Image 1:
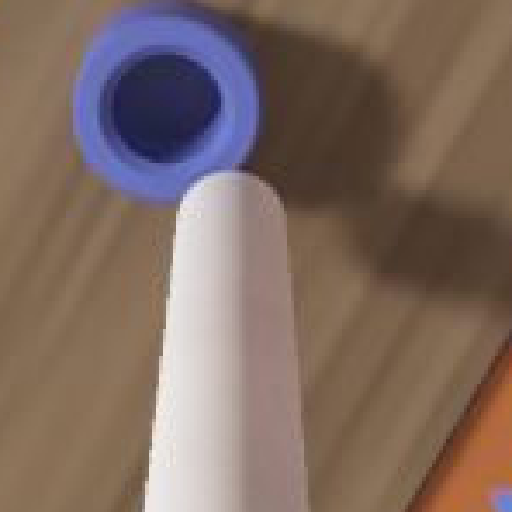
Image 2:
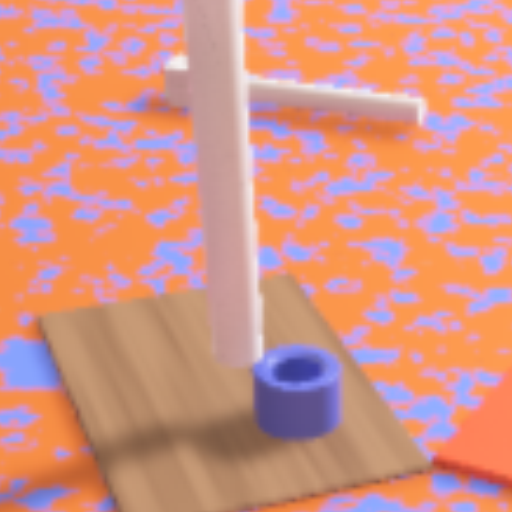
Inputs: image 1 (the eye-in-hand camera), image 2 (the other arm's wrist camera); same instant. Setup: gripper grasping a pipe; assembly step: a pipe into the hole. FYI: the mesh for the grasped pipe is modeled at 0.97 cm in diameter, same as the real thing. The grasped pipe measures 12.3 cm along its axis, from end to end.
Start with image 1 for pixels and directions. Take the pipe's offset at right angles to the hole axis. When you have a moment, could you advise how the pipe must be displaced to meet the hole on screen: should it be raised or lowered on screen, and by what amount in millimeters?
Raised, 10.0 mm

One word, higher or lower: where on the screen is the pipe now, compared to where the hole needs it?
lower
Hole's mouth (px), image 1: (167,111)
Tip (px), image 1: (231,223)
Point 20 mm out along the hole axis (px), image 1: (159,160)
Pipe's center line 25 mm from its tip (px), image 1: (230,302)
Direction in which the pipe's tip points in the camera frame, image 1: [0.01, -0.20, 0.98]
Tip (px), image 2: (237,354)
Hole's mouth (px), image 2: (296,366)
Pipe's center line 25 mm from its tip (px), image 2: (228,234)
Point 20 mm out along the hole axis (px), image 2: (292,272)
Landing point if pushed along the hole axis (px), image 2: (238,360)
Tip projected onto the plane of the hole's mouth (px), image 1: (231,219)
